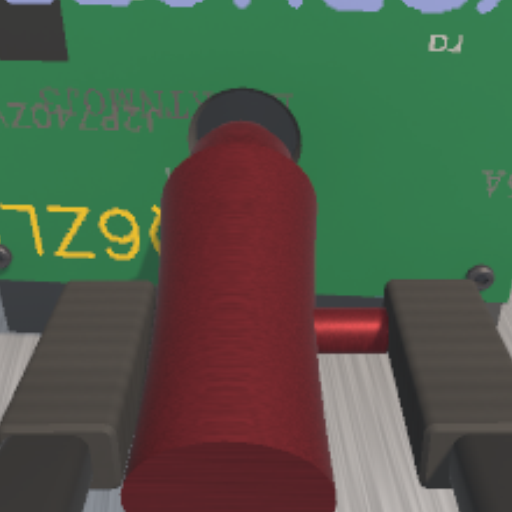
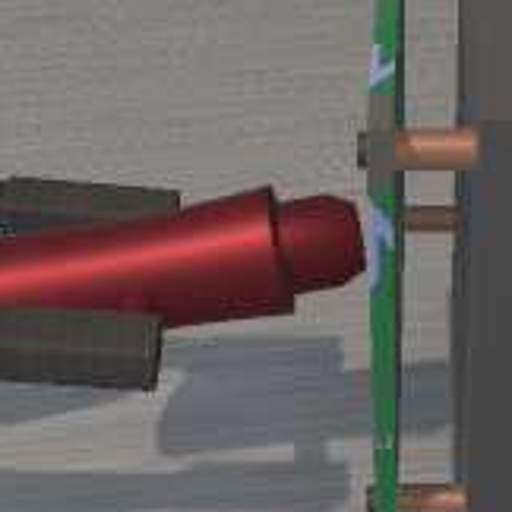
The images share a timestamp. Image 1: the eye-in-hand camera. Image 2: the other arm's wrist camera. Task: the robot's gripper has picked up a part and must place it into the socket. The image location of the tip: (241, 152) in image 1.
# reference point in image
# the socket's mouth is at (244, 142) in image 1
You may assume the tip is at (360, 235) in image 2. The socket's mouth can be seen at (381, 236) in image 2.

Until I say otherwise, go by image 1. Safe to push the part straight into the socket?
Not yet. Tilt the part's tail end 6.4° left and 8.1° to the near side, pivoting on its tip. Then push it straight in.
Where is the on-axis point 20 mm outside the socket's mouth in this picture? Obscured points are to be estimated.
(229, 211)
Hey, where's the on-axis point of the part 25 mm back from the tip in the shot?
(237, 272)
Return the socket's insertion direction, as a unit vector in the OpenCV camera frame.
[0.08, -0.61, 0.79]
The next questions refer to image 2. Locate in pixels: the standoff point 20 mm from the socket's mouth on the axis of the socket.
(255, 236)
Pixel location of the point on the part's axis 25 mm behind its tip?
(206, 263)
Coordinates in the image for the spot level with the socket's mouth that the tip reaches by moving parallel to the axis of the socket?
(381, 235)
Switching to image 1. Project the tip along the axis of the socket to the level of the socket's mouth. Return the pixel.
(243, 142)
